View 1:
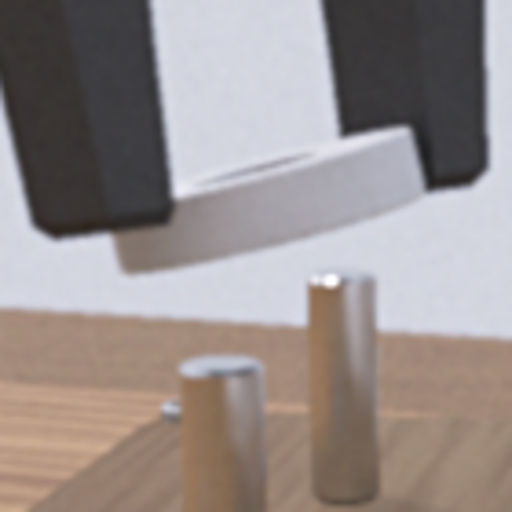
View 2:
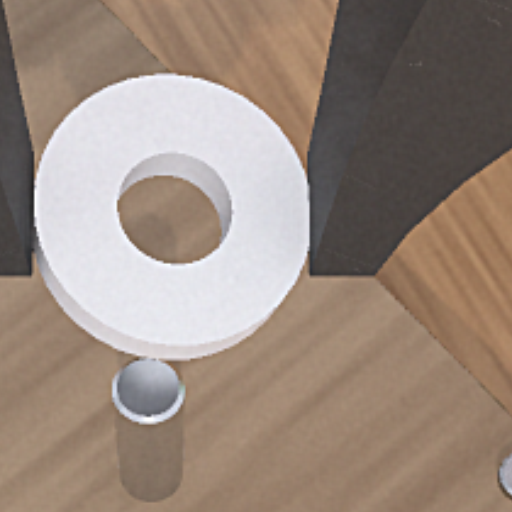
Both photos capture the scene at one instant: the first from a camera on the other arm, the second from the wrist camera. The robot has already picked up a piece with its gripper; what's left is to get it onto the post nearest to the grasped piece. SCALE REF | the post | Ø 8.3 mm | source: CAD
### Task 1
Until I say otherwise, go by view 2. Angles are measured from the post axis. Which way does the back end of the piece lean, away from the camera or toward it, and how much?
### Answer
Toward the camera, 10 degrees.

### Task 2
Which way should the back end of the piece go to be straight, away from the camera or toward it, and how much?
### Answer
Away from the camera, 10 degrees.

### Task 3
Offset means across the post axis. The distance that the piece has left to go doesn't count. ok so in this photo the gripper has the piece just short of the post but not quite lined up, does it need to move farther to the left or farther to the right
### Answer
farther to the left

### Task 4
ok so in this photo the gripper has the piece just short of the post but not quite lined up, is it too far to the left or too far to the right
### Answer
too far to the right

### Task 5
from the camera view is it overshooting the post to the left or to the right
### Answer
to the right

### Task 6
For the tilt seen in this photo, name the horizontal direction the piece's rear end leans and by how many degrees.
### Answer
Right, 8°

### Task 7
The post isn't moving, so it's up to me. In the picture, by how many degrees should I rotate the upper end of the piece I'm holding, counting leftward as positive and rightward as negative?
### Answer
8°

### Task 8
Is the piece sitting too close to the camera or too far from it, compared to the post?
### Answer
Too far
